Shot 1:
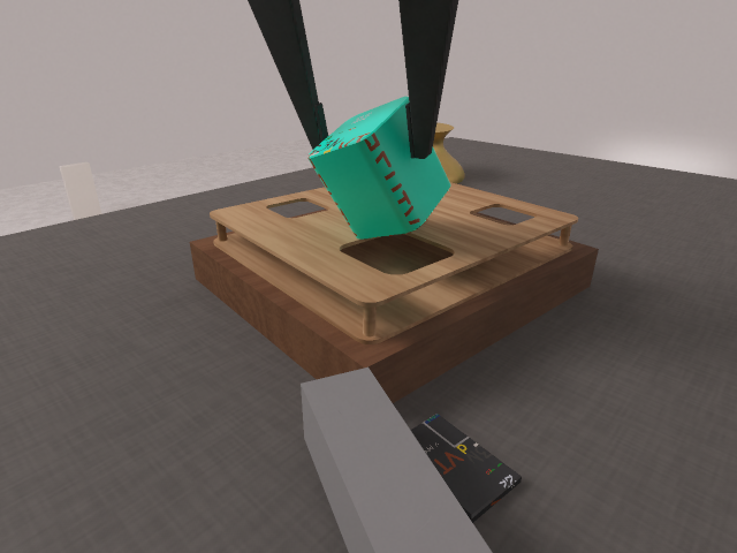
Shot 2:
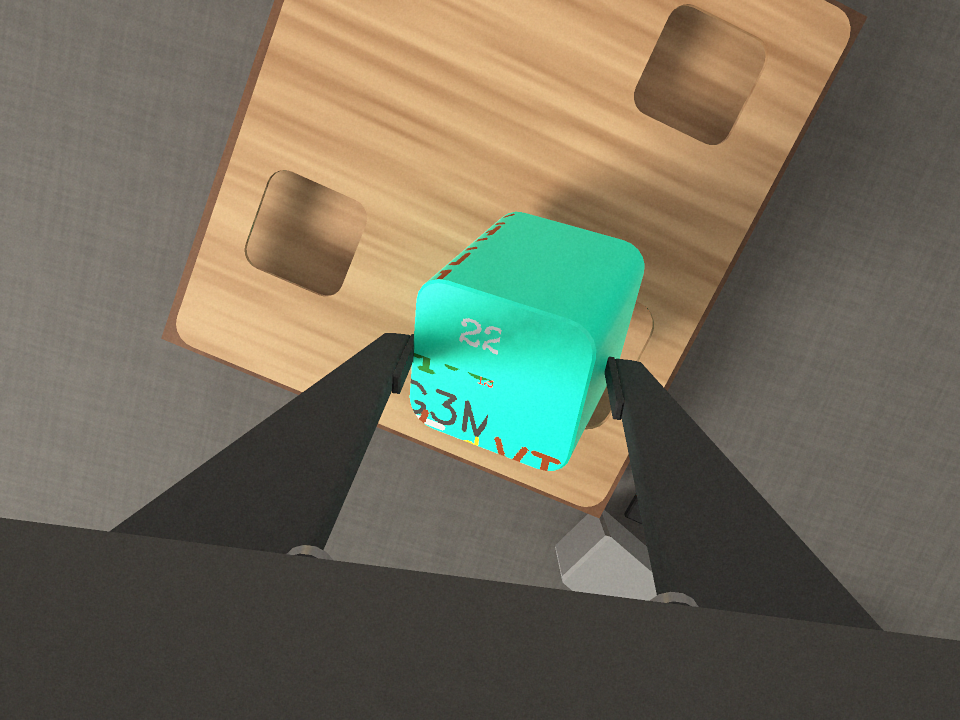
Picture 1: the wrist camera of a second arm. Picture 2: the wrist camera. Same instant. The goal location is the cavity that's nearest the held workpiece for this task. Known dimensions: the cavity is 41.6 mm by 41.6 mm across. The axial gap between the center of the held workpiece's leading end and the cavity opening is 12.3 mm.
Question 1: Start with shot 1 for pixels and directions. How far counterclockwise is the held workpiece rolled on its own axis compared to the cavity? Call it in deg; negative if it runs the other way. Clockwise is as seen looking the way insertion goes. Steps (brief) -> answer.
Across its leading end, its midline runs from (373, 217) to (436, 205)
Matched to the cavity, that would run from (378, 211) to (431, 211)
So it's rolled about 13° counterclockwise
Answer: 13

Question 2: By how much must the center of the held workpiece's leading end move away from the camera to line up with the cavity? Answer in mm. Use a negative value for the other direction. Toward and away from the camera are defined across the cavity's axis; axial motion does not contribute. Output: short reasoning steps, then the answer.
Shot 1: leading end at (403, 211), cavity at (396, 250)
Shot 2: leading end at (558, 294), cavity at (567, 349)
Let g be the gap along the axis, d the offset away from shot 1's camera, and s the offset to the right in shot 1
s ≈ 2.5 mm
In shot 1 it looks 18.4 mm out along the axis: 0.92 g + 0.38 d = 18.4
In shot 2 it looks -14.0 mm out along the axis: 0.27 g - 0.96 d + 0.12 s = -14.0
Solving: g = 12.4 mm, d = 18.4 mm
Answer: -18.4

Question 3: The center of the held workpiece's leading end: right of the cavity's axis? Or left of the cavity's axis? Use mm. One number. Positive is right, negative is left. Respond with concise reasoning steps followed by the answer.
Leading end at (403, 211), cavity at (396, 250)
Gap along the axis ≈ 12.3 mm
Pushed straight in, it lands at (402, 235)
Its miss has a component of 5.3 px right
Scale that way ≈ 2.12 px/mm
Offset = 5.3 / 2.12 = 2.5 mm
Answer: 2.5

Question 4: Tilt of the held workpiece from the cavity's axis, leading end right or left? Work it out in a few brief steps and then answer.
Leading end at (403, 211)
30 mm back along its center line: (373, 157)
If it were straight, that would be at (405, 148)
The difference has a component of 31.6 px left
At about 2.22 px/mm, that's 31.6 / 2.22 = 14.2 mm
Its rear end leans asin(14.2 / 30) = 28° that way, so its leading end points right
Answer: right

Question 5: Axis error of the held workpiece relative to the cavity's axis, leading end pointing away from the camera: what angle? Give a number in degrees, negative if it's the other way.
7

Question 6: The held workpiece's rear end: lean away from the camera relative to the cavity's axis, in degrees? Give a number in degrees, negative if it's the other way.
-7

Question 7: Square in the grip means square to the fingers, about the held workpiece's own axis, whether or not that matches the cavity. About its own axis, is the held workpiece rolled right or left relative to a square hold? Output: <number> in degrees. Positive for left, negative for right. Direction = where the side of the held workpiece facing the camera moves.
3
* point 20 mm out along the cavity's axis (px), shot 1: (397, 207)
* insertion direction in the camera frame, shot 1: [-0.01, 0.90, 0.44]
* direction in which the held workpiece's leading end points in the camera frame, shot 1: [0.48, 0.76, 0.45]
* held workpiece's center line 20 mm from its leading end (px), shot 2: (533, 328)
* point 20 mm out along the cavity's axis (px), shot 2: (576, 366)
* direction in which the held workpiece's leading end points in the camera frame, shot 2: [0.40, -0.48, 0.78]
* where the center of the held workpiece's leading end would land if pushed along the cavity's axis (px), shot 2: (554, 287)

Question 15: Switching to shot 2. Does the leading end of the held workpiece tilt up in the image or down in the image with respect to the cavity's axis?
up

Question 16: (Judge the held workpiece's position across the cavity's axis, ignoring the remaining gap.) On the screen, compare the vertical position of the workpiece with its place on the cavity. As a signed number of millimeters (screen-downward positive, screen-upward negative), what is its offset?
-18.0 mm
